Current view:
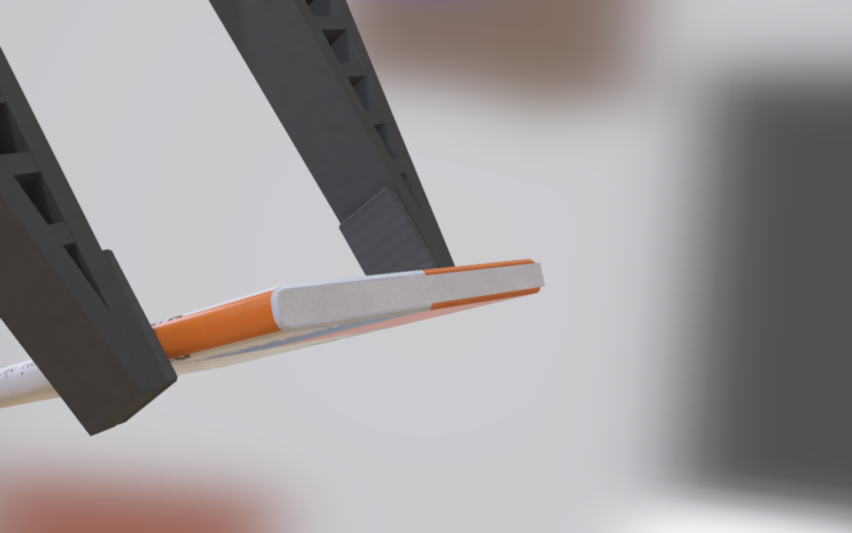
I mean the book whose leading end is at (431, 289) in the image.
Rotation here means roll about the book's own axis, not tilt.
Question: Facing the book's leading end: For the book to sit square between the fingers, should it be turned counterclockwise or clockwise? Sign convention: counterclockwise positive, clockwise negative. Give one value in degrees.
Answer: 8.2
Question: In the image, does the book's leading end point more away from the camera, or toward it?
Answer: Toward
